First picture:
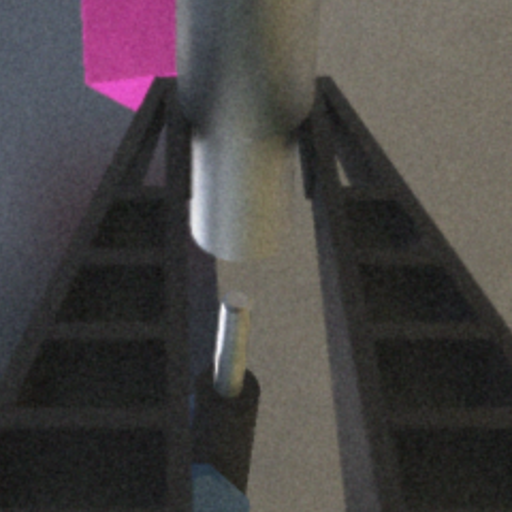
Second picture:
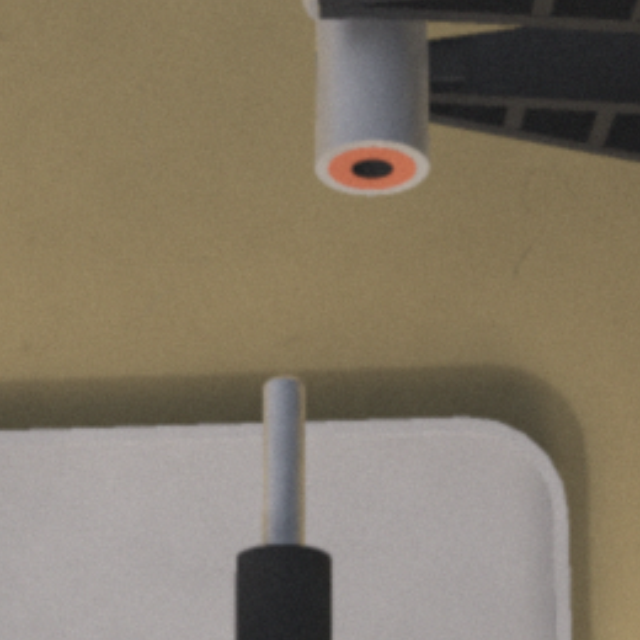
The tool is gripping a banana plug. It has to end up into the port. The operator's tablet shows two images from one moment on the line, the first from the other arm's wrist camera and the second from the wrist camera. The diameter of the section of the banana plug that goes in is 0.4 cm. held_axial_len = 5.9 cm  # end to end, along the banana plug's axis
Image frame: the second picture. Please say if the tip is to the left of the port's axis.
Yes
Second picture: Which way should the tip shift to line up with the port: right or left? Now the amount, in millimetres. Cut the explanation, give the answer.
Right, 8 mm
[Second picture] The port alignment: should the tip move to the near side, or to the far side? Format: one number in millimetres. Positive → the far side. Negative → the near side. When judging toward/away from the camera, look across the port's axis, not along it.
0
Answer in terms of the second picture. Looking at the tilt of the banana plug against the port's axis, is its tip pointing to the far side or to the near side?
Far side
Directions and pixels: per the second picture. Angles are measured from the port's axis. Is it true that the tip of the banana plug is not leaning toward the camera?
Yes
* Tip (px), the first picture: (238, 299)
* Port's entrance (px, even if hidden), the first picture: (241, 224)
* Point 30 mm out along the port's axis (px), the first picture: (236, 389)
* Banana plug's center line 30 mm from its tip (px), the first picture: (221, 442)
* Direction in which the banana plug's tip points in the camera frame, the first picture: [0.05, -0.82, -0.57]
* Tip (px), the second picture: (284, 381)
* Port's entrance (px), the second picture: (372, 168)
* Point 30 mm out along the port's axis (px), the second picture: (372, 451)
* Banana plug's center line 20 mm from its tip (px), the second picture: (283, 579)
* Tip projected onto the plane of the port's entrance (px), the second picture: (288, 169)
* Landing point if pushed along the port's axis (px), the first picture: (241, 171)
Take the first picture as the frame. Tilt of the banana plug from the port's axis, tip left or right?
Right
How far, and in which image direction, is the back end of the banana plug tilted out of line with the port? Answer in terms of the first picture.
3° to the left
